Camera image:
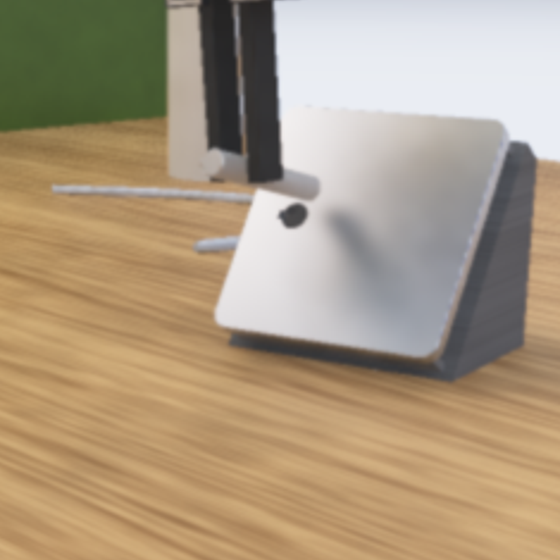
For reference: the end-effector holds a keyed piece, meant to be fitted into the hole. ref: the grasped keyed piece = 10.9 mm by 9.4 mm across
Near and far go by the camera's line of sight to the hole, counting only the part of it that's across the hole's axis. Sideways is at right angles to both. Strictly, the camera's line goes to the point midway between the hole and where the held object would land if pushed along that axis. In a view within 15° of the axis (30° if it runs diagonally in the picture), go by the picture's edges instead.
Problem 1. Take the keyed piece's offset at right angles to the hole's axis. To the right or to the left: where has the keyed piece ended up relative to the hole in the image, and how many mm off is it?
To the right, 11 mm

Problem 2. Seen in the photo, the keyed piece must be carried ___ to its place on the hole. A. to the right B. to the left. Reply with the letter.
B

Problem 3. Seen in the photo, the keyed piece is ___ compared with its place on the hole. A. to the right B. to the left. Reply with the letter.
A

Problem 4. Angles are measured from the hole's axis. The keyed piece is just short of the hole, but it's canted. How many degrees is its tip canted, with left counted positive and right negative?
-22°

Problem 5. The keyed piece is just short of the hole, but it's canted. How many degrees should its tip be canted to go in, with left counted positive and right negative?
+22°
